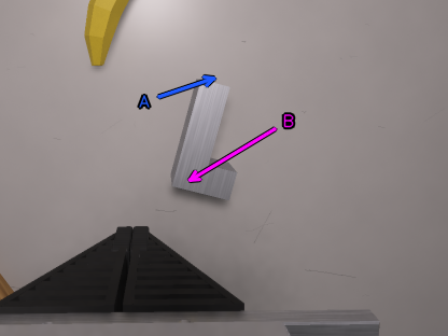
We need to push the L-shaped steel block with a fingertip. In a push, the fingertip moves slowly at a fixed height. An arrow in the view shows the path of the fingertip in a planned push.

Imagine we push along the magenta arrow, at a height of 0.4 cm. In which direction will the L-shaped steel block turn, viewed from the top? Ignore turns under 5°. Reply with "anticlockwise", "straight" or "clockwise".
clockwise
